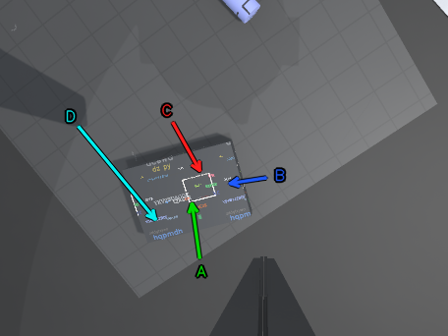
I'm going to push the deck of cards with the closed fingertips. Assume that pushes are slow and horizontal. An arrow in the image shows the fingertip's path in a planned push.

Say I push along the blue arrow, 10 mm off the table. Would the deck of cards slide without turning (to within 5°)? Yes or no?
Yes

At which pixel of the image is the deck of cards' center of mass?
(189, 191)

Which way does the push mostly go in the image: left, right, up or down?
left

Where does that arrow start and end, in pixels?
From (265, 177) to (230, 183)
